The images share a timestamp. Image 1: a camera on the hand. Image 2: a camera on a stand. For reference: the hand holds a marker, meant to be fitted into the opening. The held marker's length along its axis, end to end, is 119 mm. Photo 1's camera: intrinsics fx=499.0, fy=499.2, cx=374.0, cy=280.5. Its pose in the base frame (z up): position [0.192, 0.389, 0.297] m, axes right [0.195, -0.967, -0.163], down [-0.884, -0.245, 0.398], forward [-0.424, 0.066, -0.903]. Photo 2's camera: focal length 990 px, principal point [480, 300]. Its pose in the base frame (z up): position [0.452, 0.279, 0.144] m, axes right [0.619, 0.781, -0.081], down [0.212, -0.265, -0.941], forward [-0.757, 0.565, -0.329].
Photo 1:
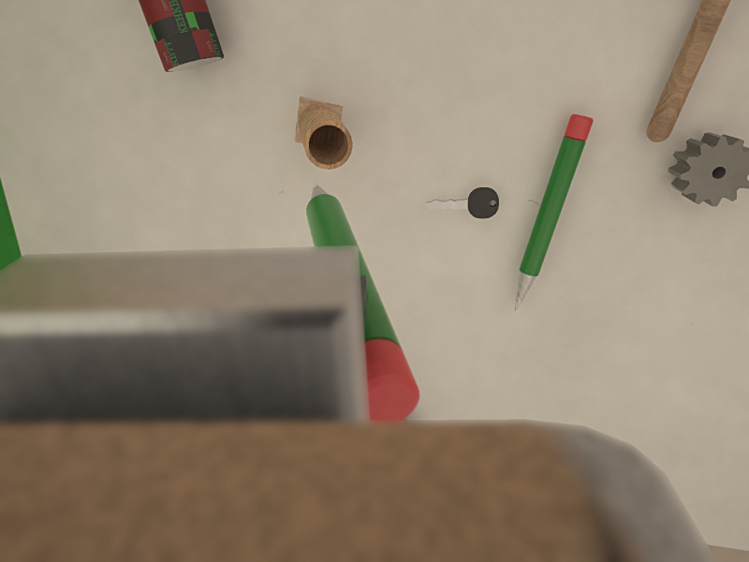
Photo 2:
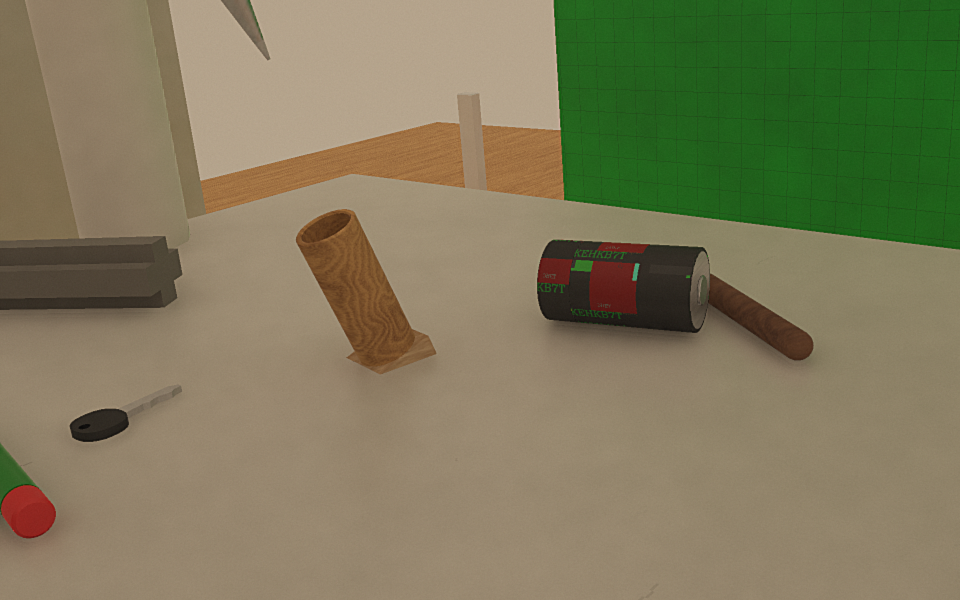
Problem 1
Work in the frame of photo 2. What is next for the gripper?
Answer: Swing the marker's back end 2° right, pivoting on its leading end. Move the marker 8.6 mm left and 7.1 mm closer to the camera. Then slide it straight in.
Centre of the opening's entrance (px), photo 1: [328, 145]
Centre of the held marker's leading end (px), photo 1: [315, 184]
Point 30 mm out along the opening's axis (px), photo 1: [335, 161]
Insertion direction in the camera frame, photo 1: [-0.18, -0.46, 0.87]
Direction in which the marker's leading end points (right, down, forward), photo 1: [-0.21, -0.48, 0.85]
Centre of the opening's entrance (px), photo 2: [325, 226]
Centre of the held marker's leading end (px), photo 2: [268, 59]
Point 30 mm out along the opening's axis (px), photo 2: [287, 154]
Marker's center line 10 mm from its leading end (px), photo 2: [254, 32]
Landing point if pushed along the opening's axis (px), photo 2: [343, 209]
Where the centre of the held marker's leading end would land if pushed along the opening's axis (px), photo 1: [305, 148]
